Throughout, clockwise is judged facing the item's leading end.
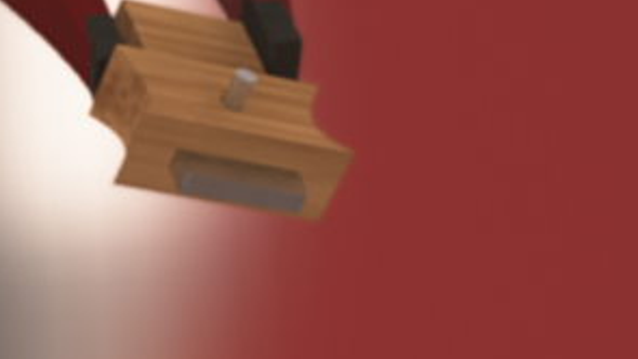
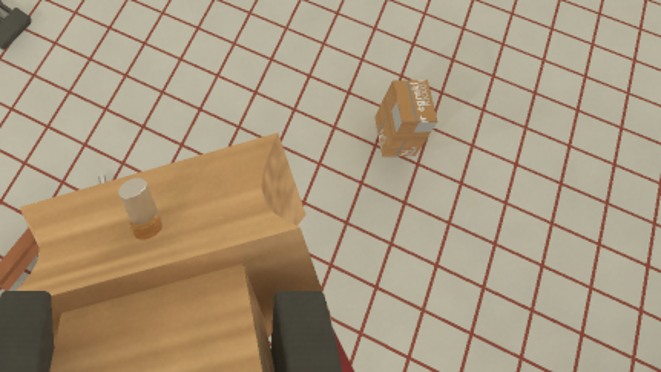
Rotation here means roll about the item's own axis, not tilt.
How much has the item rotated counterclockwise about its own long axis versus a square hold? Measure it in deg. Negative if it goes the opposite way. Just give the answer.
-19
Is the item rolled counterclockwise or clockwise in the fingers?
clockwise
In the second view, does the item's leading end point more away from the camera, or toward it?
away
